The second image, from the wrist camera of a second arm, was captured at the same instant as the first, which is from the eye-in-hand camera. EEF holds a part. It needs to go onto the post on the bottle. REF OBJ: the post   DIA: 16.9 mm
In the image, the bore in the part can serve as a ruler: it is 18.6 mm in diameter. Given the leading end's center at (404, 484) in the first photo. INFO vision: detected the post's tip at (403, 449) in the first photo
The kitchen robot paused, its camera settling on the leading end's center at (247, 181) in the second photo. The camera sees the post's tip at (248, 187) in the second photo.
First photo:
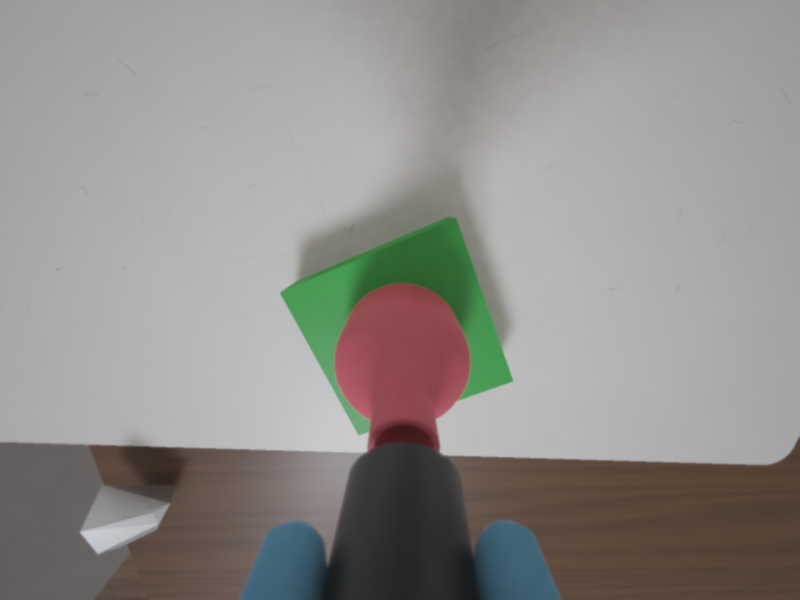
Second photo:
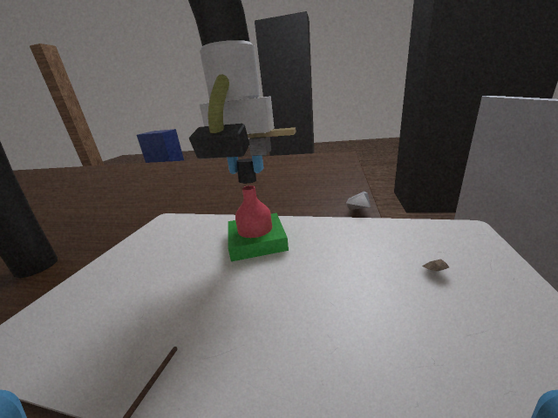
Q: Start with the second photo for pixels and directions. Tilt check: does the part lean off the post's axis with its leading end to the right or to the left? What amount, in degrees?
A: Left, 4°

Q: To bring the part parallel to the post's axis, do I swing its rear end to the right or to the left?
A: Left

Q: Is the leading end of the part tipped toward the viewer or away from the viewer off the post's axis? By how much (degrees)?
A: Toward, 3°

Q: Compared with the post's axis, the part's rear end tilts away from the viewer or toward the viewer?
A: Away
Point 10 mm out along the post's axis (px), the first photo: (404, 488)
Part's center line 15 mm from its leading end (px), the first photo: (401, 574)
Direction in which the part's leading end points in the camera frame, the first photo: [0.05, -0.36, 0.93]
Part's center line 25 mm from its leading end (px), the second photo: (245, 161)
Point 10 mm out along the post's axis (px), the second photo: (247, 180)
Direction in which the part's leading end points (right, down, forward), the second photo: [0.04, 0.93, 0.37]
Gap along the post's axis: 8.9 mm
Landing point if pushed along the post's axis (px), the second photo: (248, 187)
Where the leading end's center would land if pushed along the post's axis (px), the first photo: (403, 450)
